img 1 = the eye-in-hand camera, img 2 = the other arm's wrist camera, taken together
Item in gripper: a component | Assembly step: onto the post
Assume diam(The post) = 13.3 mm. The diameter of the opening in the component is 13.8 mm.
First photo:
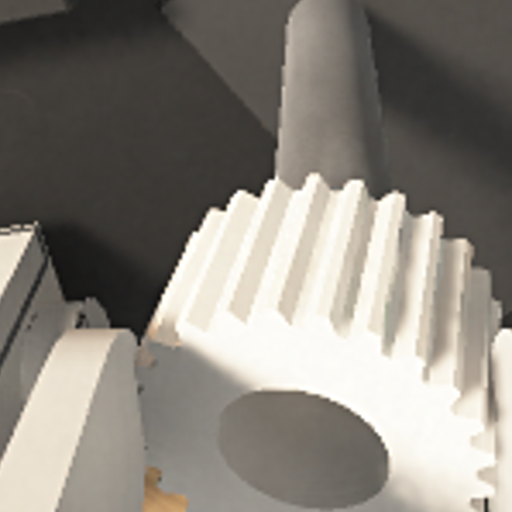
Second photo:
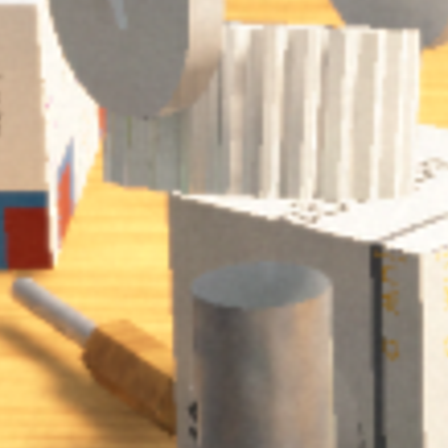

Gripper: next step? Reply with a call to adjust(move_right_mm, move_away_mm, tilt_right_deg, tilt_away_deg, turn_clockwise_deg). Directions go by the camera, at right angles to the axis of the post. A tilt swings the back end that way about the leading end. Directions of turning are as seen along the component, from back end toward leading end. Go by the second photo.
adjust(0.0, -0.1, -5, -13, 0)
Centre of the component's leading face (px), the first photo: (337, 306)
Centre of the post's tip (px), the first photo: (335, 244)
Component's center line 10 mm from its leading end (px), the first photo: (315, 396)
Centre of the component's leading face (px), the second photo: (257, 187)
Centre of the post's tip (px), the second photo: (260, 284)
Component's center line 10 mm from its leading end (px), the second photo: (262, 80)
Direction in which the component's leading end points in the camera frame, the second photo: [-0.04, 0.99, 0.10]
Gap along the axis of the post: 9.6 mm
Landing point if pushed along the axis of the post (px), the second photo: (260, 284)
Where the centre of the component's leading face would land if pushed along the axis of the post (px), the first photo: (335, 244)
